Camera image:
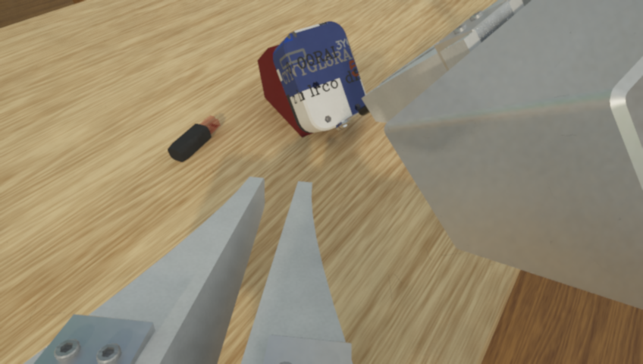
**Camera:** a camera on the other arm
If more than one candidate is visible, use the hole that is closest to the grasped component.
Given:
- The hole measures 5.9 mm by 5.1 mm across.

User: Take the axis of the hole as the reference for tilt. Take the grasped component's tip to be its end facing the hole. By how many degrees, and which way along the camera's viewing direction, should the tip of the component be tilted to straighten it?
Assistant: 5° away from the camera
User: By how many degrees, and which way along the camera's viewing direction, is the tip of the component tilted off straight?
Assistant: 5° toward the camera
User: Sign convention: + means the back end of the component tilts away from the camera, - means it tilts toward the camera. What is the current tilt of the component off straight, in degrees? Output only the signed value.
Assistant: +5
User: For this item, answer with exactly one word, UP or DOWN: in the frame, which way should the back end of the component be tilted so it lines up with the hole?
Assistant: DOWN
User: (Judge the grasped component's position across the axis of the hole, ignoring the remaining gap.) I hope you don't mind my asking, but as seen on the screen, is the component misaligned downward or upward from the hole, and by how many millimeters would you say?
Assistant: Downward, 7.6 mm
